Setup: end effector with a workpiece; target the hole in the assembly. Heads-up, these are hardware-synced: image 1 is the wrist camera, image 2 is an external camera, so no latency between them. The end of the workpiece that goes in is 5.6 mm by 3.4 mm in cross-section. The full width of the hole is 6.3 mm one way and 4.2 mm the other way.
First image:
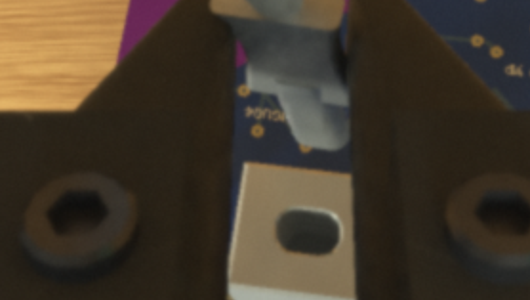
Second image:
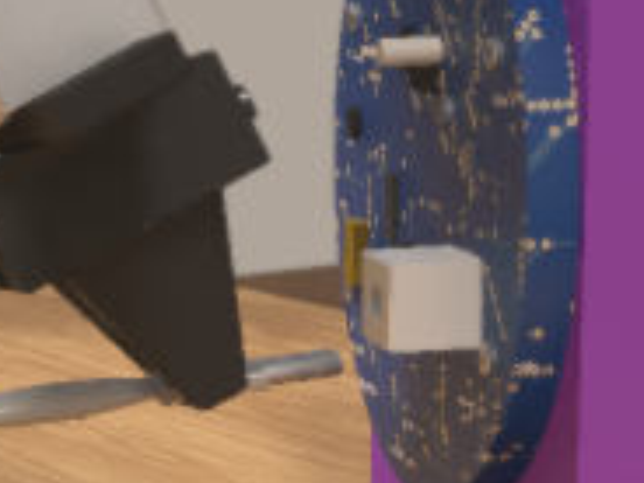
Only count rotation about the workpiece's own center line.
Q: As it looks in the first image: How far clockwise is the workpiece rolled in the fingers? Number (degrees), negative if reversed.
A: 14

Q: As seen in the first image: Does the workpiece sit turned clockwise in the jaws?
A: Yes
